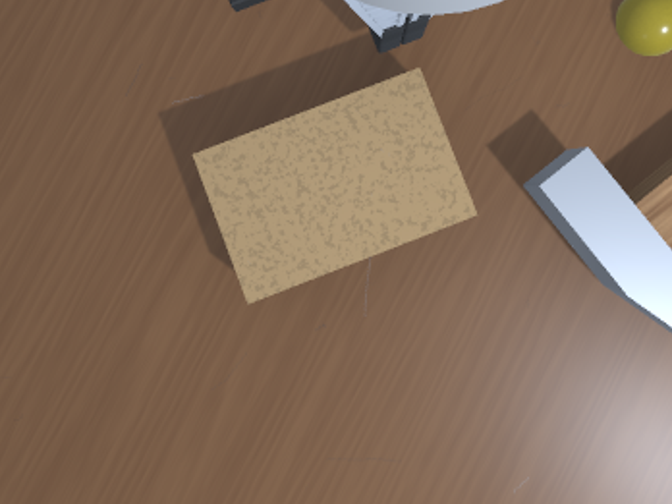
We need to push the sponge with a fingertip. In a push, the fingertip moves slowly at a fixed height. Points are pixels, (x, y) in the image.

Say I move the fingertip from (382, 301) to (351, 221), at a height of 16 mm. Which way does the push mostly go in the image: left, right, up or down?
up

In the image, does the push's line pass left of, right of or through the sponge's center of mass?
Through it

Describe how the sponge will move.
It slides along with almost no turn.
